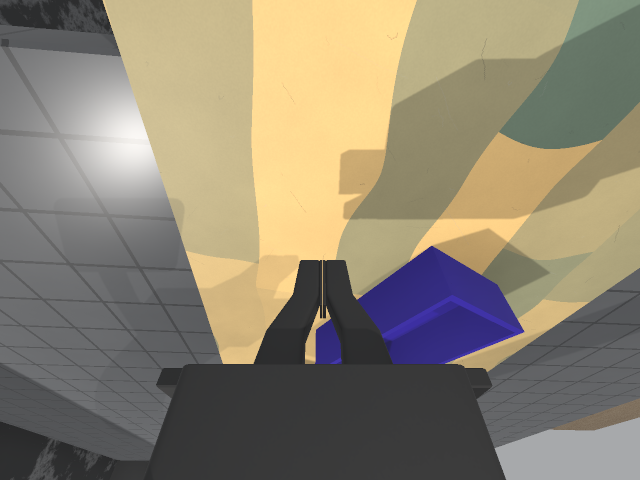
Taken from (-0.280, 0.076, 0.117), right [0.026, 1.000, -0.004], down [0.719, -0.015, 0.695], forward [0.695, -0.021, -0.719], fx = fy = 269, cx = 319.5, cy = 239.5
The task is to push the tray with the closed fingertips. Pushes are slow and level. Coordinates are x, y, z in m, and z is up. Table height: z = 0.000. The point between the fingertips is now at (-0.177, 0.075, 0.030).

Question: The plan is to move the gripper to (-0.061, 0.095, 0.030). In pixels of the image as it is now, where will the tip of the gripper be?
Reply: (351, 361)

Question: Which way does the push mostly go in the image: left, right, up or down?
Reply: down

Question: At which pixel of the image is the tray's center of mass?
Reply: (400, 324)

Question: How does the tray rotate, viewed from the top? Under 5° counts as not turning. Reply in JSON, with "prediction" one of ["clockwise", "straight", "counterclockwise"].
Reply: {"prediction": "counterclockwise"}

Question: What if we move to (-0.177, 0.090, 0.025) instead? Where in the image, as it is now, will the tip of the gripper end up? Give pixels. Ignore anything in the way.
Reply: (351, 258)

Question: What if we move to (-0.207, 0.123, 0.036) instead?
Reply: (441, 229)
